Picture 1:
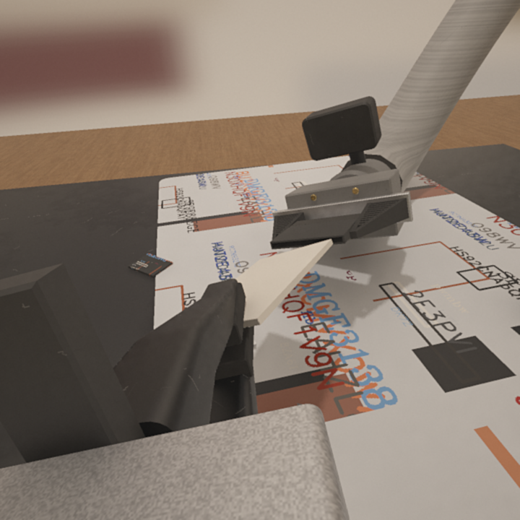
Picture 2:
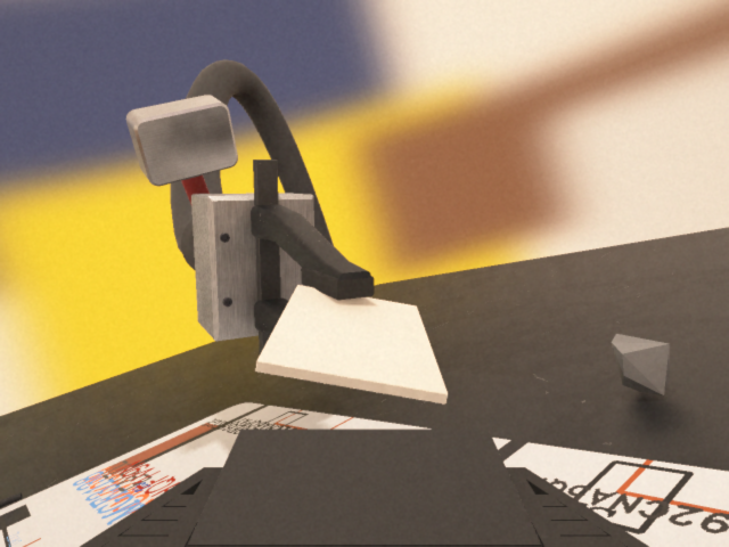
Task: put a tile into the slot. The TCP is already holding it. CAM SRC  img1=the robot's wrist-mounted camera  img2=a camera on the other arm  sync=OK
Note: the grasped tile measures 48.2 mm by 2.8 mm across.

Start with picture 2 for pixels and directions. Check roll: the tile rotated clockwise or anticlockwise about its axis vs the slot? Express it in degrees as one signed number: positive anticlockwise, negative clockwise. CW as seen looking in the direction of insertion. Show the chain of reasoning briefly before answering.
Across its leading end, its midline runs from [256, 366] to [446, 399]
Matched to the slot, that would run from [255, 383] to [448, 383]
So it's rolled about 10° anticlockwise
So: 10
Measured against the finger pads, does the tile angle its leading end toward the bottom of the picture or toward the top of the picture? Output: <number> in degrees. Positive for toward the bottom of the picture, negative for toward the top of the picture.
2
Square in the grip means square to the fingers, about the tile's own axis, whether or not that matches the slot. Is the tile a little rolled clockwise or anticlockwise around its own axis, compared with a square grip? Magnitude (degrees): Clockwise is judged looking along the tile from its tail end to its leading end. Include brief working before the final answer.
Across its leading end, its midline runs from [256, 366] to [446, 399]
Square in the fingers, that would run from [255, 383] to [448, 382]
So it's rolled about 10° anticlockwise
So: 10° anticlockwise
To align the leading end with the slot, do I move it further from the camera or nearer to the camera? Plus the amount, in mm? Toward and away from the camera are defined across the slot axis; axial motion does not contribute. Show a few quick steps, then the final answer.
Picture 2: leading end at [352, 383], slot at [364, 441]
Picture 1: leading end at [294, 252], slot at [305, 242]
Let g be the gap along the axis, d the offset away from picture 2's camera, and s the offset to the right in picture 2
s ≈ -3.2 mm
In picture 2 it looks 13.9 mm out along the axis: 0.48 g - 0.88 d - 0.02 s = 13.9
In picture 1 it looks 8.2 mm out along the axis: 0.49 g + 0.47 d + 0.73 s = 8.2
Solving: g = 24.0 mm, d = -2.6 mm
So: 2.6 mm further
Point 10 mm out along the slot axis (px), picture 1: [299, 248]
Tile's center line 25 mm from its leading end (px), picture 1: [275, 269]
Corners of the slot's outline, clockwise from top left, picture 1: [271, 243], [342, 236], [343, 242], [272, 248]
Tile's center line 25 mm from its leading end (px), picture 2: [353, 349]
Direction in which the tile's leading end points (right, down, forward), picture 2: [0.00, 0.20, -0.98]
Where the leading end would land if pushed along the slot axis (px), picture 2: [349, 429]
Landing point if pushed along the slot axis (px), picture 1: [309, 238]
